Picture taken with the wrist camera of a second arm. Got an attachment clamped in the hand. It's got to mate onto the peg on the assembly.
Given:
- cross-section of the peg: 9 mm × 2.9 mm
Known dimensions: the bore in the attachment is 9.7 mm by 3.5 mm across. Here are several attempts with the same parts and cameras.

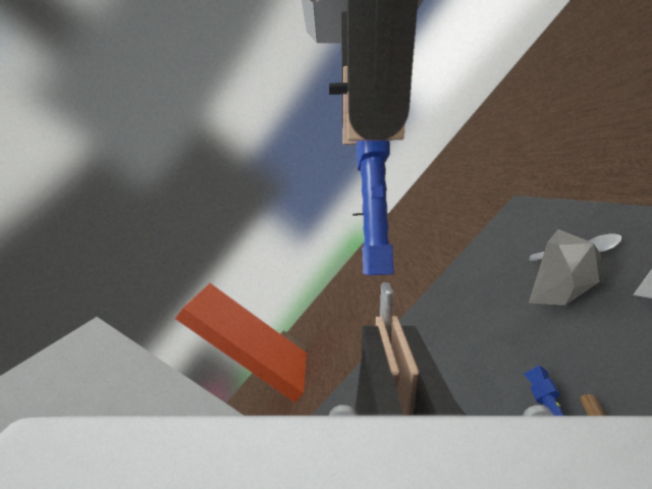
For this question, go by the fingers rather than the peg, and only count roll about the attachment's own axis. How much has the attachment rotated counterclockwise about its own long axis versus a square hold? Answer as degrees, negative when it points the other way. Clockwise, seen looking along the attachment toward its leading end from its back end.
1
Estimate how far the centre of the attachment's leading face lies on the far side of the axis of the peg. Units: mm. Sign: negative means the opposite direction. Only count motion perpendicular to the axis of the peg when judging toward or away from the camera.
2.6
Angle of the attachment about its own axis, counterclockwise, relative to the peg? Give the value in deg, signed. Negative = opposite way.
0
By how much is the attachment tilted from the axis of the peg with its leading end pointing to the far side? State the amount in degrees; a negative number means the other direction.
-18
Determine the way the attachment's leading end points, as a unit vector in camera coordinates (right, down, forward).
[0.04, 1.00, -0.05]

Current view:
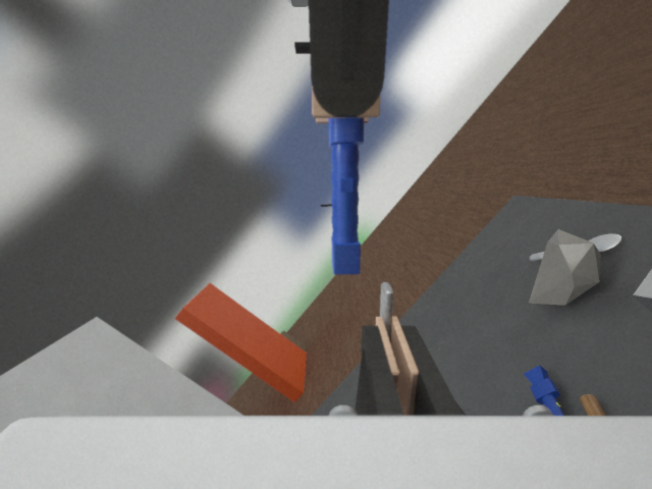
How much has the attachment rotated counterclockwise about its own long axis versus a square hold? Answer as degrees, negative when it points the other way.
2
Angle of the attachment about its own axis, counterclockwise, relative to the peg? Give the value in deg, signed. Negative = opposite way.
2
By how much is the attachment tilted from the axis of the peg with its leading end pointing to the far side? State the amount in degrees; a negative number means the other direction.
-3
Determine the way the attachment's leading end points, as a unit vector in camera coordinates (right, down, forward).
[0.02, 0.97, 0.22]

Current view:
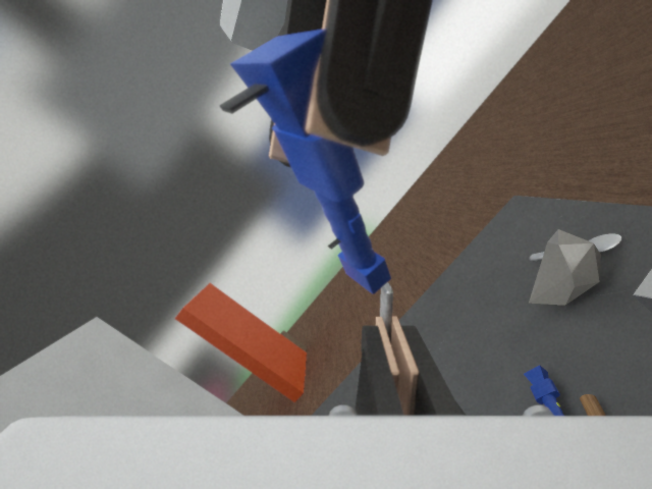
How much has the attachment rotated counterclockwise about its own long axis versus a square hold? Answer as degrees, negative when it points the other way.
-2
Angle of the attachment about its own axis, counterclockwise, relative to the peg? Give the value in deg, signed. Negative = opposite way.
31
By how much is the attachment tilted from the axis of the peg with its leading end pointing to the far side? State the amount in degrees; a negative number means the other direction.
31
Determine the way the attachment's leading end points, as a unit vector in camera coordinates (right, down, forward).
[0.35, 0.68, 0.65]

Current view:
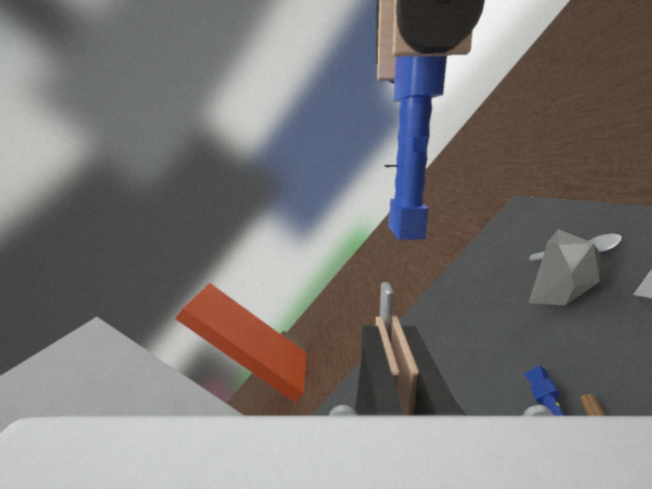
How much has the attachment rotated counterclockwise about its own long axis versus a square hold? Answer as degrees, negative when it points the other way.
2
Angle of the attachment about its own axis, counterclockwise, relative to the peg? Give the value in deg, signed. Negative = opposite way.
2
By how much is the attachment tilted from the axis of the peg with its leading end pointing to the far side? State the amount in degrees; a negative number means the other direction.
5
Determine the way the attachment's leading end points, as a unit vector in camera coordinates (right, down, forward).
[0.02, 0.94, 0.34]
